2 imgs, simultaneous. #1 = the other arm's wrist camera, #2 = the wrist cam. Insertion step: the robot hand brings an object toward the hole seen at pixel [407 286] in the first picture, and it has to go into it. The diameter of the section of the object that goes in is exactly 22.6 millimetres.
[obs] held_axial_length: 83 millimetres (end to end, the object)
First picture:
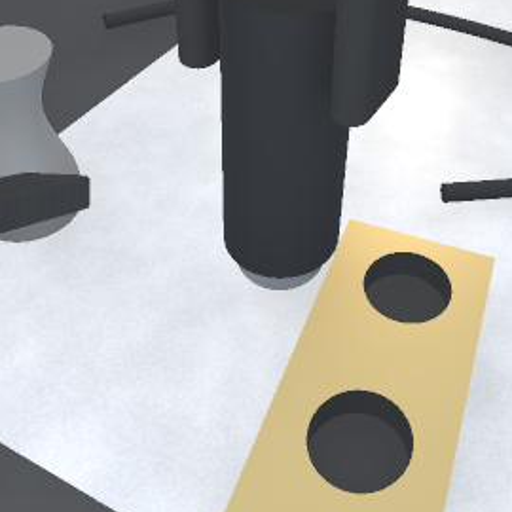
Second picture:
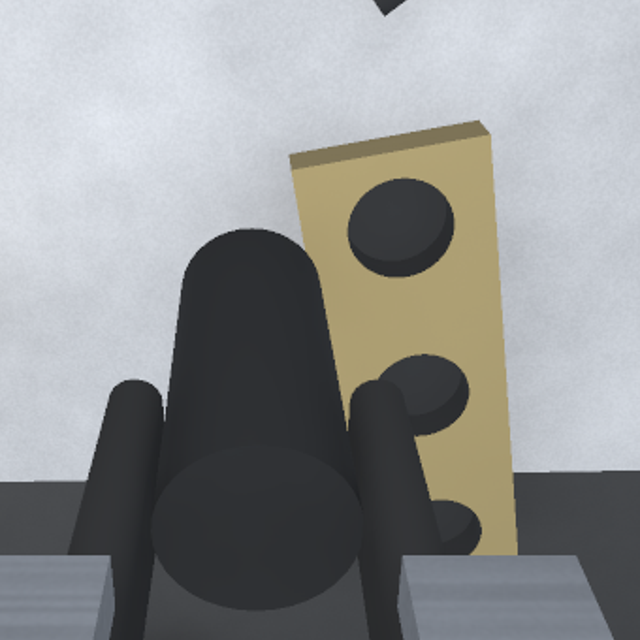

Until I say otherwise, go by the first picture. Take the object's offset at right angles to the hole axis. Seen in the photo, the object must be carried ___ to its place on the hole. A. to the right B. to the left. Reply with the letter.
A
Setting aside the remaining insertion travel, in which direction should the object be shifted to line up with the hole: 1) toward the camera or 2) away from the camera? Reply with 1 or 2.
1
